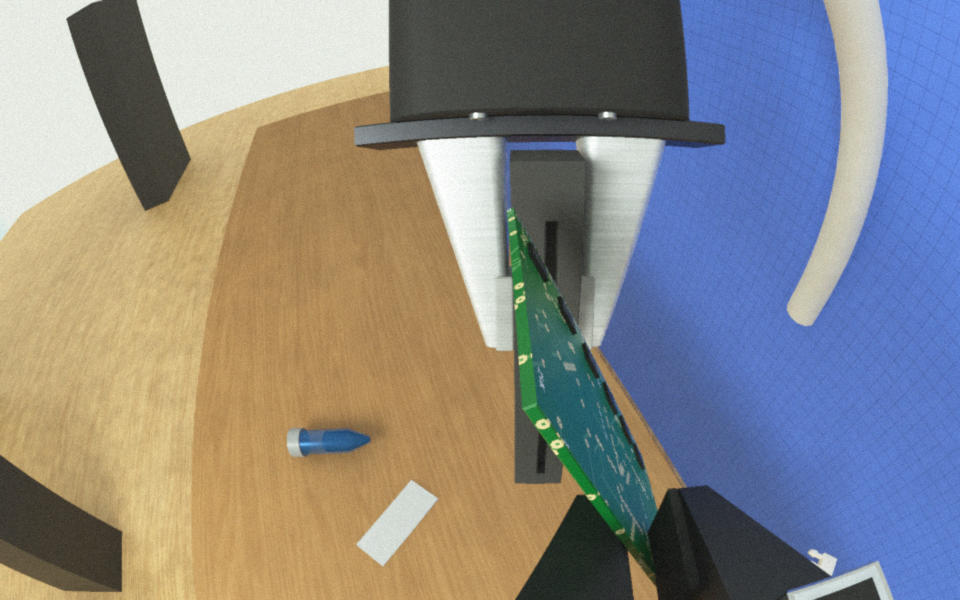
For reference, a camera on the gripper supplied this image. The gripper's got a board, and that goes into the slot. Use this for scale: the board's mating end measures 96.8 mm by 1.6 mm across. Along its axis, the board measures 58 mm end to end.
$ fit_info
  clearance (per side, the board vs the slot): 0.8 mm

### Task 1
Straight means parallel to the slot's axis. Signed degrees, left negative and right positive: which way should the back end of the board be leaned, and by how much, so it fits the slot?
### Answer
-3°
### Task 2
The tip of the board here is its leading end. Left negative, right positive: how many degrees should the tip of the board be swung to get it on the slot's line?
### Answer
3°
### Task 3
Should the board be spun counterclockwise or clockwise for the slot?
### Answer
Clockwise
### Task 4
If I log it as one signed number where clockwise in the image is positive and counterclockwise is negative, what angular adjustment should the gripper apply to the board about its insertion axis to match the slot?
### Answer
27°
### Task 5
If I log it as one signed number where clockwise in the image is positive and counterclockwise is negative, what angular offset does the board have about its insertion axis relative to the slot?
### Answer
-27°
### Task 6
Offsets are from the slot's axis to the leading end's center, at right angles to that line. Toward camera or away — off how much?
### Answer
11.1 mm toward the camera.
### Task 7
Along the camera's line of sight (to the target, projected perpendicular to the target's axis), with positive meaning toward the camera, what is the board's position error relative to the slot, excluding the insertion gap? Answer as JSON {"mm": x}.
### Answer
{"mm": 11.1}
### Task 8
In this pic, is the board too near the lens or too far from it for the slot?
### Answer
Too near
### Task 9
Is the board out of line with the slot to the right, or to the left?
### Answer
right
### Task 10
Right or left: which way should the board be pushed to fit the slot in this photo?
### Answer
It should be pushed to the left.
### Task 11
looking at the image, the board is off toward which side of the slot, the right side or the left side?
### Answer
the right side
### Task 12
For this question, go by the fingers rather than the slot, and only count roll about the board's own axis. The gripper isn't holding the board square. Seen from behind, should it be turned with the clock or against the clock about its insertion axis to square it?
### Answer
It should be turned with the clock.
